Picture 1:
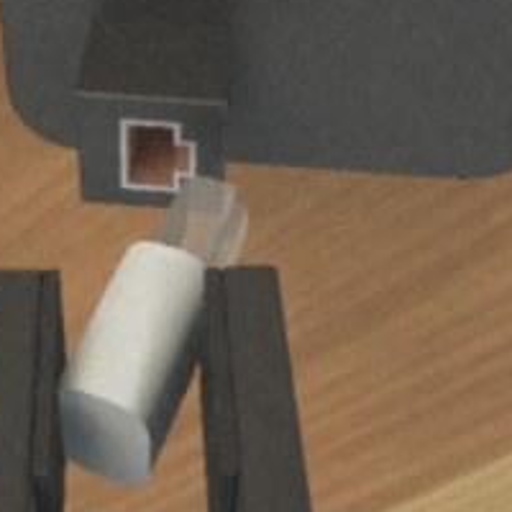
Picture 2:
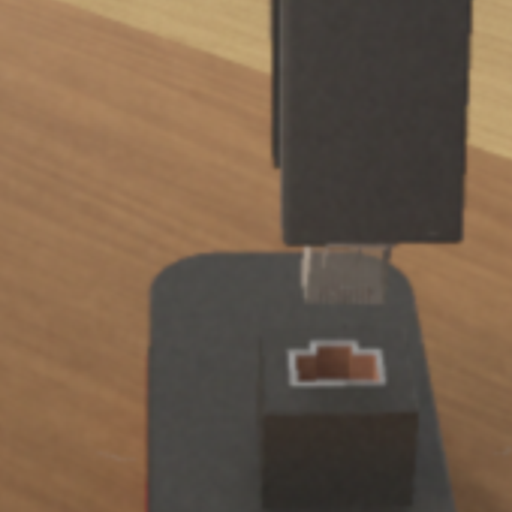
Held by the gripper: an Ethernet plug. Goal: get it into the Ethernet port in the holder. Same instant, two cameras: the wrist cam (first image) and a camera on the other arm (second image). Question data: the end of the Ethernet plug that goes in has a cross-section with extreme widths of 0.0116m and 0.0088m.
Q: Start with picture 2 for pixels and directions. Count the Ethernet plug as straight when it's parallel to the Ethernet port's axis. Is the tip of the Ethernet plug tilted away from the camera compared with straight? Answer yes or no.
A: yes
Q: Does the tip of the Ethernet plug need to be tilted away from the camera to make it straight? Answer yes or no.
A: no
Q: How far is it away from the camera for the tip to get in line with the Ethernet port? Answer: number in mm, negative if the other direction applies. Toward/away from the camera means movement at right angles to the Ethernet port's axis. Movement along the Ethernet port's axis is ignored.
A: -9.3
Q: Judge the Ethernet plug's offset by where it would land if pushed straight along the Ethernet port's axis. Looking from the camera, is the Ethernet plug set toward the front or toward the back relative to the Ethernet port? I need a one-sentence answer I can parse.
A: It is set toward the back.
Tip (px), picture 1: (210, 206)
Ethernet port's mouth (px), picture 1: (150, 156)
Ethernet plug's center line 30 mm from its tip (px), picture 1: (128, 379)
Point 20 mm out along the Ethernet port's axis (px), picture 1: (134, 261)
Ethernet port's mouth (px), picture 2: (336, 367)
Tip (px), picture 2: (342, 287)
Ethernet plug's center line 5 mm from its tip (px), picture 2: (345, 265)
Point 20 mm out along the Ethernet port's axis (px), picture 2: (342, 251)
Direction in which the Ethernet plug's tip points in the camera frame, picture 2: [-0.13, 0.67, 0.73]
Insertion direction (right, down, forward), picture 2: [-0.07, 0.84, 0.53]
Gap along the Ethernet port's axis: 7.8 mm
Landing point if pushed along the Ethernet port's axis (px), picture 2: (340, 331)
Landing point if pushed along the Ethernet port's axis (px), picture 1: (214, 167)
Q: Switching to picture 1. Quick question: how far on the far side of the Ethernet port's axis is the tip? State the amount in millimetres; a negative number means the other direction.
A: 0.6
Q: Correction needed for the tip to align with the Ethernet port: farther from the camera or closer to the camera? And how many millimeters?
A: Closer, 0.6 mm
